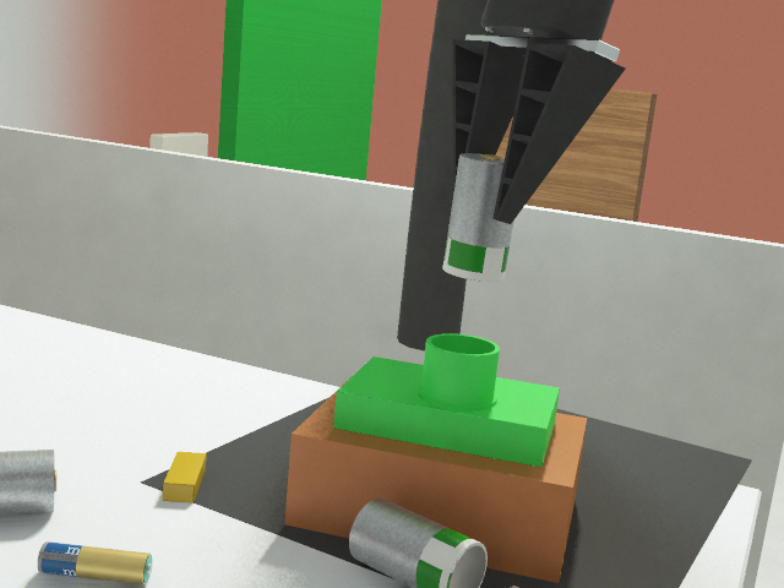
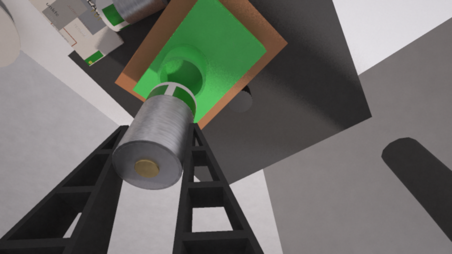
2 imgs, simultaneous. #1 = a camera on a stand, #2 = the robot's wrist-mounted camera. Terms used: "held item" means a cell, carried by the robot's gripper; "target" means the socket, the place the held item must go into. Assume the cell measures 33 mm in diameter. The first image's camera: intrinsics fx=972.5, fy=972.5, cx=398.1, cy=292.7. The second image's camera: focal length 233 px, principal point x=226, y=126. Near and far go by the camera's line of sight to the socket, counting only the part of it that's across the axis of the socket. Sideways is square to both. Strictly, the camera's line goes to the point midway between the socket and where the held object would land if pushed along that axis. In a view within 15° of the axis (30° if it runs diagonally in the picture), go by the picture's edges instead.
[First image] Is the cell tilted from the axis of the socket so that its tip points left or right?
Left

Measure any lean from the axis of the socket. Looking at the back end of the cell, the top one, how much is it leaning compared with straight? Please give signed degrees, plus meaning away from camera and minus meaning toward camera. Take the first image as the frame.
-1.9°
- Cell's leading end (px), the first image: x=473, y=273
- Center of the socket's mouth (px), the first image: x=462, y=344
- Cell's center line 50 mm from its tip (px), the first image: x=488, y=179
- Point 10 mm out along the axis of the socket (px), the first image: x=465, y=326
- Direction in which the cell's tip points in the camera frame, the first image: [-0.13, 0.96, 0.26]
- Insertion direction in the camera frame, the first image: [-0.10, 0.97, 0.23]
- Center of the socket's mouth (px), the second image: x=181, y=80
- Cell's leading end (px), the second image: x=172, y=104
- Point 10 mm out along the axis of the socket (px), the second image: x=180, y=85
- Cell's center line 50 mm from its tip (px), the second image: x=153, y=152
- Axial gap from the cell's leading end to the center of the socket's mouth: 39.7 mm
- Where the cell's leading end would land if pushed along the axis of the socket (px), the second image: x=180, y=81
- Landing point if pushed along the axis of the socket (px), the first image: x=465, y=344

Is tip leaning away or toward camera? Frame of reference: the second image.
toward

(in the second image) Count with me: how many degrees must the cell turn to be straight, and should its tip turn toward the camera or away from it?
1.9 degrees, away from the camera.
